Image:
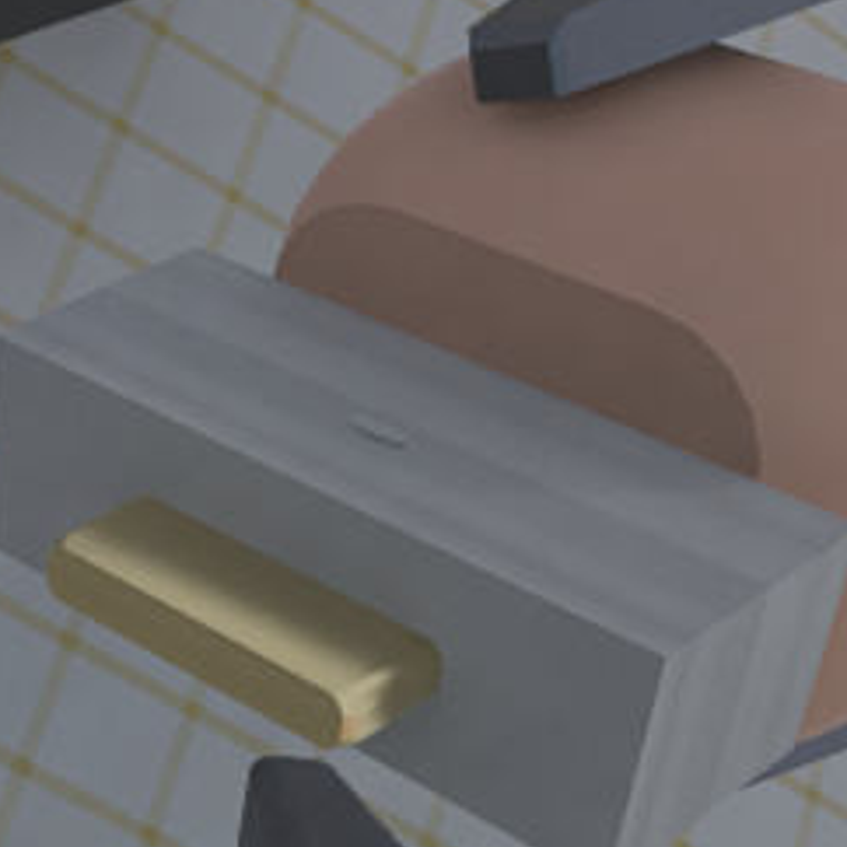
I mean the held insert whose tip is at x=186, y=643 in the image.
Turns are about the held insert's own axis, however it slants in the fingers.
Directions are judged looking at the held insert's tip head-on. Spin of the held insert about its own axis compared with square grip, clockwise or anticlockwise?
clockwise
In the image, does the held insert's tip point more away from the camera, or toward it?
toward
